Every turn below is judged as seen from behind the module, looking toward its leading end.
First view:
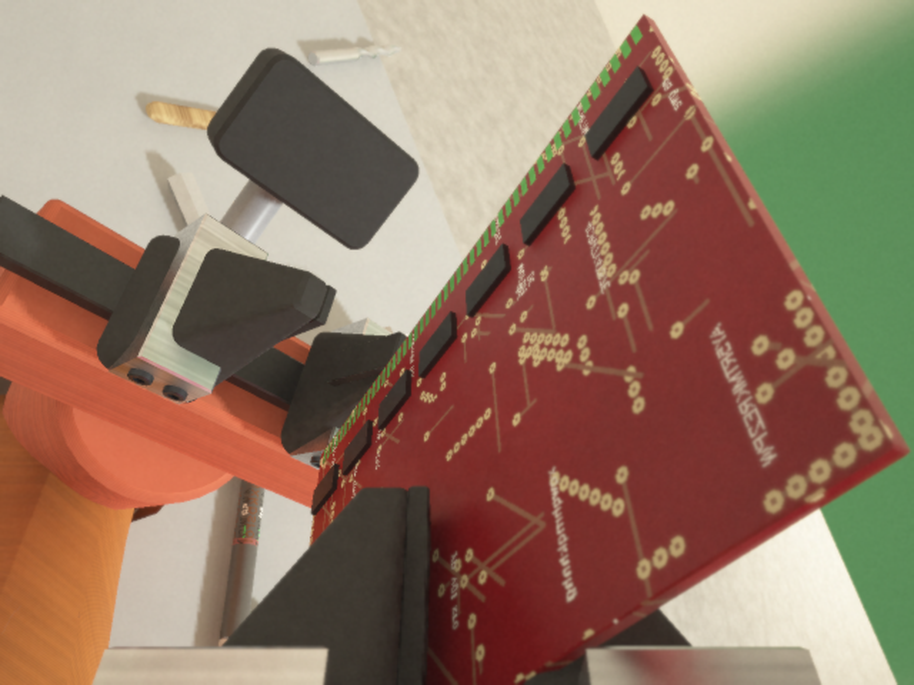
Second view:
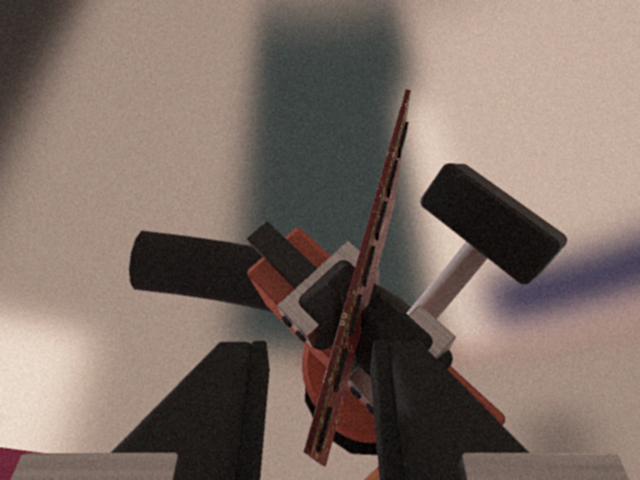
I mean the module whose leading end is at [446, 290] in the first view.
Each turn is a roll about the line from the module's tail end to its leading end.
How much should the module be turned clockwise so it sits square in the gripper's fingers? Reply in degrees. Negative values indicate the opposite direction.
-30

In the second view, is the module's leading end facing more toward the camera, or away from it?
toward
